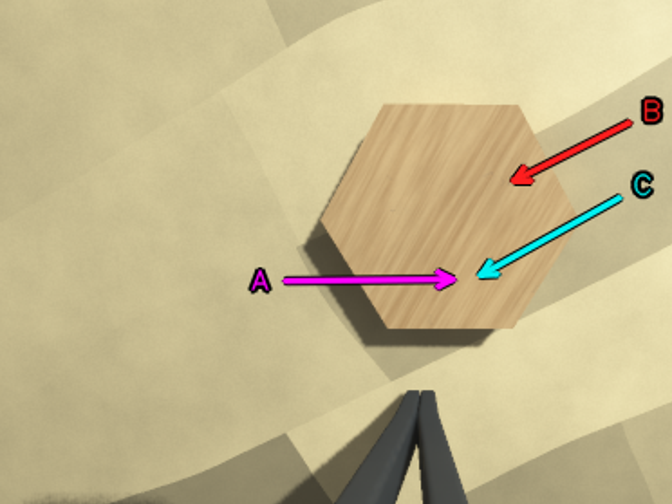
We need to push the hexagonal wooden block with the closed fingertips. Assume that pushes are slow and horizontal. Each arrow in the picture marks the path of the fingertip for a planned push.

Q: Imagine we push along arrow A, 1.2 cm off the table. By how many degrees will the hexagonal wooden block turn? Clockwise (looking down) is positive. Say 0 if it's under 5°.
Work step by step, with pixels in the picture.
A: The push goes from (285, 281) to (452, 279).
In the picture, it goes mostly right.
The center of mass is at (451, 218).
The push's line passes below the center of mass.
Pushing right, below the center of mass, turns it counterclockwise.
Answer: -27
